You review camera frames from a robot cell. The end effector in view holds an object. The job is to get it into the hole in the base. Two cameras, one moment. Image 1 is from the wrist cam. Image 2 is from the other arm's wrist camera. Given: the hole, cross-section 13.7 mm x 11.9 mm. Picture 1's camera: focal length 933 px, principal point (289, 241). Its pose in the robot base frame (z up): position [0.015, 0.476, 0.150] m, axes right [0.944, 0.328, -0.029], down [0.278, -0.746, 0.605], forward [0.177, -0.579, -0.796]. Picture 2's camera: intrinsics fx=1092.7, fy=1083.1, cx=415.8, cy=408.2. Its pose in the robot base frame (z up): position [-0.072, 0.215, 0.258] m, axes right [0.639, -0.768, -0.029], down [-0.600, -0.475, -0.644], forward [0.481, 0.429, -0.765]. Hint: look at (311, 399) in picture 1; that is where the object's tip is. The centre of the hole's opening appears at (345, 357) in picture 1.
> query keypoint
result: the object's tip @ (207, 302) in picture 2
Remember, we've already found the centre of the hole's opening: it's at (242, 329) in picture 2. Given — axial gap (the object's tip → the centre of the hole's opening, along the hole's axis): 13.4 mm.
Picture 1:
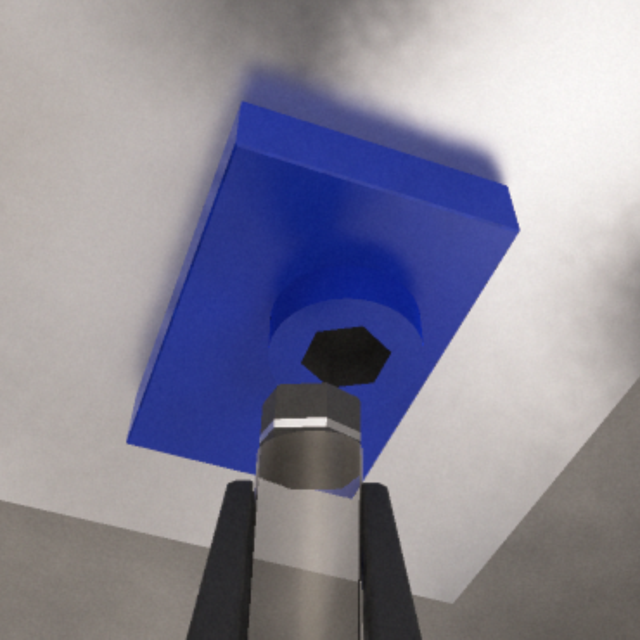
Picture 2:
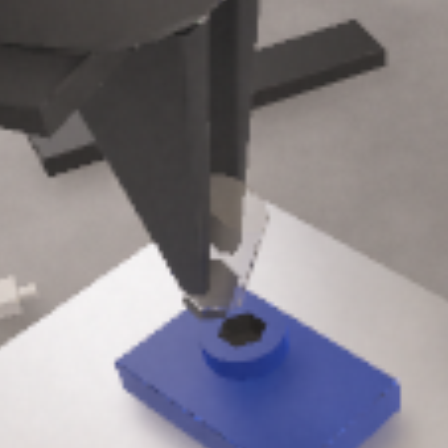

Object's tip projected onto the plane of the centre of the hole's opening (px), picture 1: (312, 331)
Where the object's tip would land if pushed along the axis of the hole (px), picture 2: (215, 338)
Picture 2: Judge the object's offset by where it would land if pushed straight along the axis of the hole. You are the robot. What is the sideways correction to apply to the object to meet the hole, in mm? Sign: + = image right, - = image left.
+7.2 mm
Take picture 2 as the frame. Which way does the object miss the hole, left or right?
left
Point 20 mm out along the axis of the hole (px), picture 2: (230, 274)
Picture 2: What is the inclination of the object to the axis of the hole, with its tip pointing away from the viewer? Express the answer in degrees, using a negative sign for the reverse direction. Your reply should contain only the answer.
+14
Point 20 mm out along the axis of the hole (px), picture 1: (348, 464)
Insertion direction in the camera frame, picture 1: [0.03, -0.60, 0.80]
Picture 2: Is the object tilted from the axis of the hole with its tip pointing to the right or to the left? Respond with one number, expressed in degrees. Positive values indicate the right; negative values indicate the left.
-17
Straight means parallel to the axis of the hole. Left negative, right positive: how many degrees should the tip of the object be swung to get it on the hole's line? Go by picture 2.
17°
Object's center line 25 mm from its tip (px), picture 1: (303, 595)
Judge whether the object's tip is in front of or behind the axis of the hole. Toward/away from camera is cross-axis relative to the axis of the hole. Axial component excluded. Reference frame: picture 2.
In front
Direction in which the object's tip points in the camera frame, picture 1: [0.05, -0.86, 0.51]
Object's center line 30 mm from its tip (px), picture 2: (227, 229)
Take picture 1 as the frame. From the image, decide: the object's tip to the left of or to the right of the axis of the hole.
Left
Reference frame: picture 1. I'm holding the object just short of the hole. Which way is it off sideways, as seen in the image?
Left.
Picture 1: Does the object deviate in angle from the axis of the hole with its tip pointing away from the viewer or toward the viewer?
Toward
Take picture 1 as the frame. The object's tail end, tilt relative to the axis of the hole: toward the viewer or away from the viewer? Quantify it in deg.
Away, 22°
